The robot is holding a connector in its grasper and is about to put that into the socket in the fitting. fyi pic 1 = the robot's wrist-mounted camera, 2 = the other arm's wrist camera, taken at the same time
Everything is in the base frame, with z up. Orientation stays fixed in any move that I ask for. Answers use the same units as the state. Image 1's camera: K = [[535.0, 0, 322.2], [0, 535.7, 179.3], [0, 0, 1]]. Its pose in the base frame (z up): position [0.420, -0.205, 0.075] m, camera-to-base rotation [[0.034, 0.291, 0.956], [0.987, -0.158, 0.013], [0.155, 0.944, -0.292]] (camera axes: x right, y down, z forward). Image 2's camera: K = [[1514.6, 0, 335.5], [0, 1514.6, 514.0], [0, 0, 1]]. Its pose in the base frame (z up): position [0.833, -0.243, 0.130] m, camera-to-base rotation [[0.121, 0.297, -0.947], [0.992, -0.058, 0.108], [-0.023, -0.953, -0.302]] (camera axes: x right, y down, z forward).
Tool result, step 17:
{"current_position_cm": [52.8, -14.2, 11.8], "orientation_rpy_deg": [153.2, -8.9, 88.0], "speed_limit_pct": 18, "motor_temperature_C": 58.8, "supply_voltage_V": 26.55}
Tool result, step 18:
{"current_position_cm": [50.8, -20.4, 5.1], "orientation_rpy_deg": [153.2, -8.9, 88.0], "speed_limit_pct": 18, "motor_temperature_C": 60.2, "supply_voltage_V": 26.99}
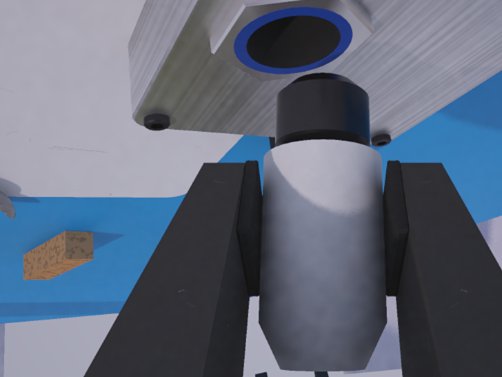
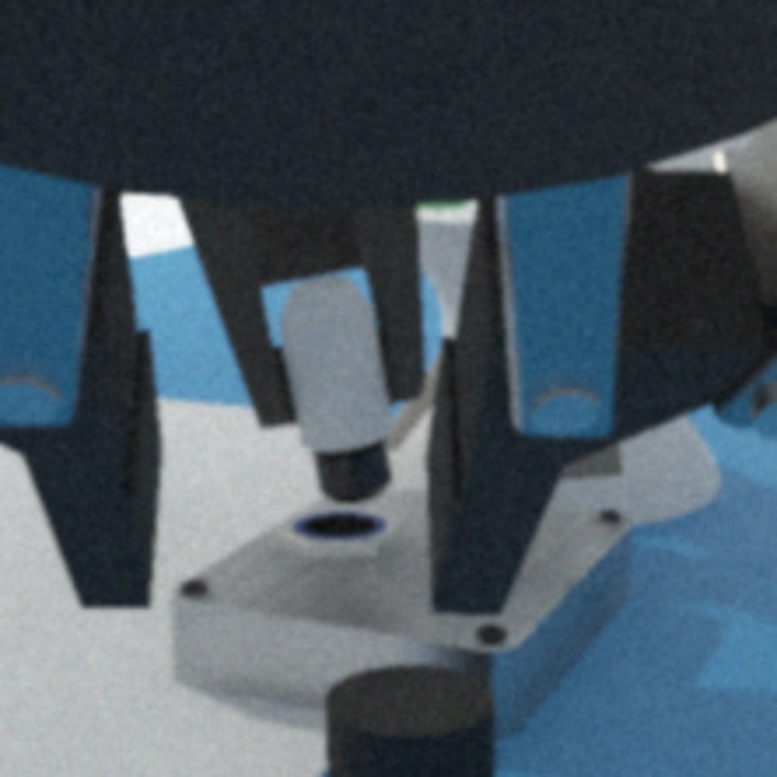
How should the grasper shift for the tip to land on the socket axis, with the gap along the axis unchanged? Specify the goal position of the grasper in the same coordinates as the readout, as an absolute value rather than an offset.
[50.5, -20.8, 5.1]
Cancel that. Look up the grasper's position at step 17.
[52.8, -14.2, 11.8]
